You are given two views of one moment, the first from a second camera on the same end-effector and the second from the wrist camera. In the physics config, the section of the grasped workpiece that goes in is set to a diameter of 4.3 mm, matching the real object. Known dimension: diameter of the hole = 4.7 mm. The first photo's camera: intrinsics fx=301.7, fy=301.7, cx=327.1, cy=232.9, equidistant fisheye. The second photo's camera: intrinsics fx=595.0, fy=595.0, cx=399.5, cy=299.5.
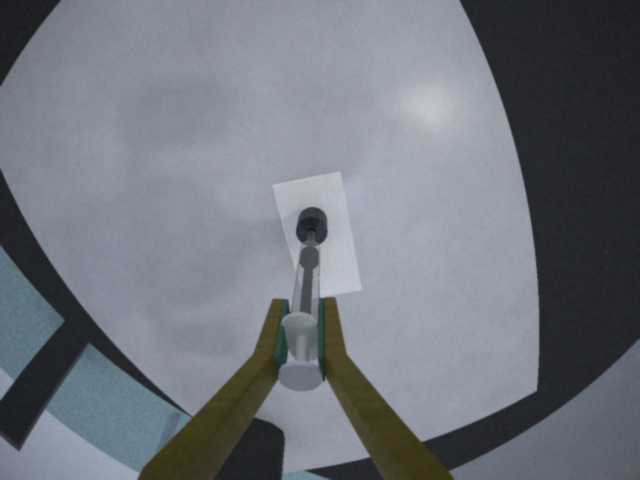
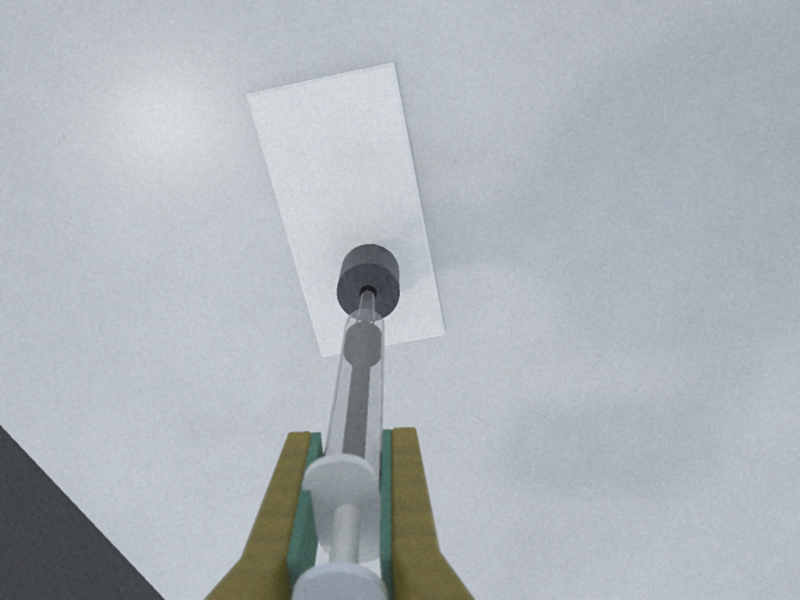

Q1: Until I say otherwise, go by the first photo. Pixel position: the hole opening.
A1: (311, 231)

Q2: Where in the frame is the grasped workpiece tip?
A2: (311, 233)

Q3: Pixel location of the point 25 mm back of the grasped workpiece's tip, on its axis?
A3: (309, 256)

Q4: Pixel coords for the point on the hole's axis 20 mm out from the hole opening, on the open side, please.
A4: (310, 249)

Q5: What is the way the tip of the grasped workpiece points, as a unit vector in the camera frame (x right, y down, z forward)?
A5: [-0.01, -0.40, 0.91]

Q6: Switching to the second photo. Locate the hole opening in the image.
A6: (368, 293)

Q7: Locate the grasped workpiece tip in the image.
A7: (367, 296)

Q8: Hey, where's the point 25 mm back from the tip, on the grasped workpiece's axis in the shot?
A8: (363, 341)

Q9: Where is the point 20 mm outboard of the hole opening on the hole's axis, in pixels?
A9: (365, 326)

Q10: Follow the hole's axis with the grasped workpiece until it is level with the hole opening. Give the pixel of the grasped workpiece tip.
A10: (368, 293)

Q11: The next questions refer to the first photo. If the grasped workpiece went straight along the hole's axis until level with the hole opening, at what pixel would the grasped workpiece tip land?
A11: (311, 231)

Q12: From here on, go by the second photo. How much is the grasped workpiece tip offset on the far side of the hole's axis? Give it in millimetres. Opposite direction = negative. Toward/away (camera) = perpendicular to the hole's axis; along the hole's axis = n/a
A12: +0.1

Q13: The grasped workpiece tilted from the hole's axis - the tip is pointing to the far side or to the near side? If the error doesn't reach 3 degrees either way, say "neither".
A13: neither

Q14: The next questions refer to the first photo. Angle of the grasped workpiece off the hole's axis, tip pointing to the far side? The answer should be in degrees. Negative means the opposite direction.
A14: 0
